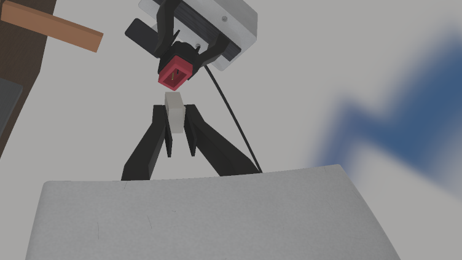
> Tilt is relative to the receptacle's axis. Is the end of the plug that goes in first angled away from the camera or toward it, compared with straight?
away

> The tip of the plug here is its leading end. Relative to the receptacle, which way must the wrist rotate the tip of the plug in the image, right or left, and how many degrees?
Right, 11 degrees

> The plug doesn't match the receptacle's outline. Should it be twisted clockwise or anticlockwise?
clockwise
